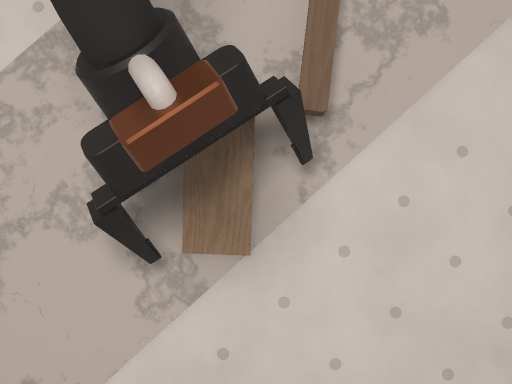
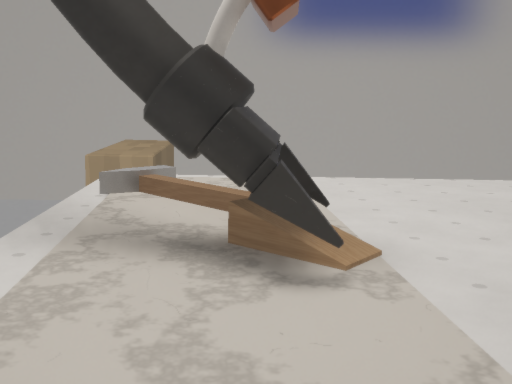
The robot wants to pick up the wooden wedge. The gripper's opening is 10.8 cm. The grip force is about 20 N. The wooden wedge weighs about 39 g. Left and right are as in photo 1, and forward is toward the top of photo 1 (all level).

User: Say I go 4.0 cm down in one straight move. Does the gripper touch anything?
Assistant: Yes
